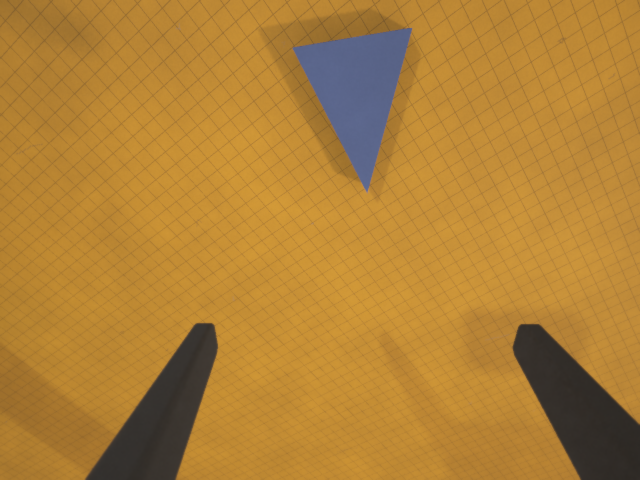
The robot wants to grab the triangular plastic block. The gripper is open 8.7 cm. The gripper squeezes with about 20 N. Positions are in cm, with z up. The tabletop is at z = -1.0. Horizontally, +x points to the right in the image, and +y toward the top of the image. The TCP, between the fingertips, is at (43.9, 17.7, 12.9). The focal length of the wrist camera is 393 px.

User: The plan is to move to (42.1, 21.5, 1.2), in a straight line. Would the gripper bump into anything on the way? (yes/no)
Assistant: no
